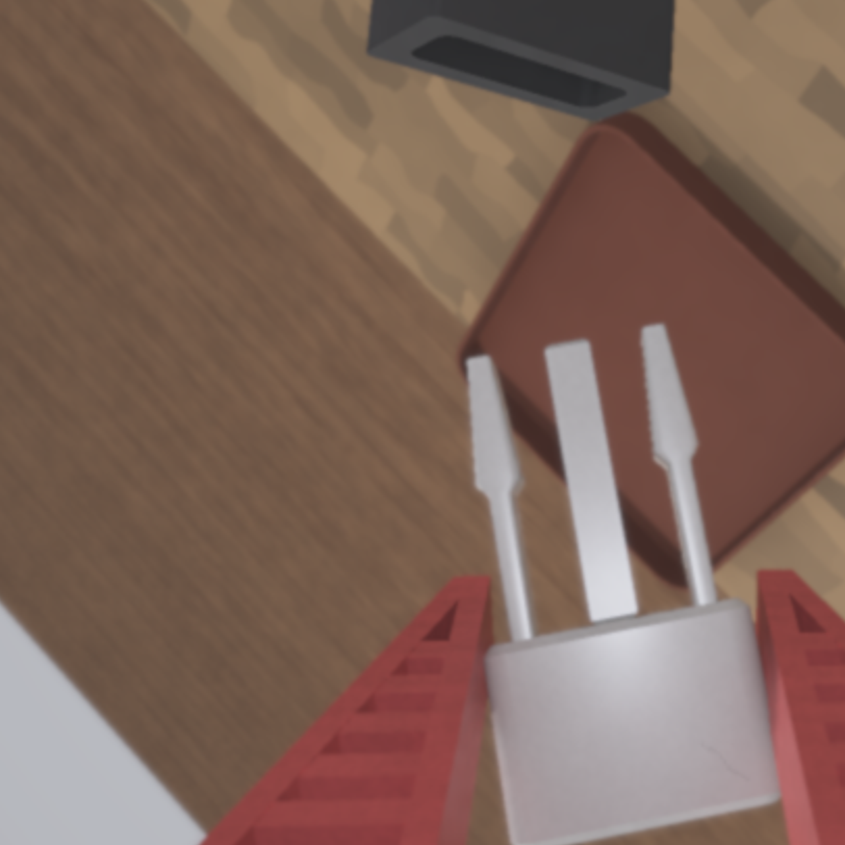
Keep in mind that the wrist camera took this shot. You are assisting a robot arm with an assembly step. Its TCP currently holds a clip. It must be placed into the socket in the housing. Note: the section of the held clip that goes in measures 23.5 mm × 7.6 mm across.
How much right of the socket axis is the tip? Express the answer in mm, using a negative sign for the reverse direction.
+7.1
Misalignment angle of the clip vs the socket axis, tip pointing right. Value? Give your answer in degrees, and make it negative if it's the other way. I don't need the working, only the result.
-13.3
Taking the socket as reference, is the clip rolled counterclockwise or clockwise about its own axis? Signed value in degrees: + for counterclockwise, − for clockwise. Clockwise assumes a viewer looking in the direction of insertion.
+37.6
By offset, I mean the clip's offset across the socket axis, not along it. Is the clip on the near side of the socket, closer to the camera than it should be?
Yes
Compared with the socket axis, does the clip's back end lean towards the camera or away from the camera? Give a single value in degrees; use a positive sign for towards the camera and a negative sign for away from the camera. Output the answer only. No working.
+5.0
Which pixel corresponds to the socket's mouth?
(522, 74)
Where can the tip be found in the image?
(567, 348)
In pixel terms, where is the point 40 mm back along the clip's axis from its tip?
(634, 728)
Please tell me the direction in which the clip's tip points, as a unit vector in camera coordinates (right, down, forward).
[-0.19, -0.96, 0.22]
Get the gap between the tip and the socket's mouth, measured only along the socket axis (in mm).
31.1 mm
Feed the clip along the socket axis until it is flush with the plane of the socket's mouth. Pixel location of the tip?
(585, 75)
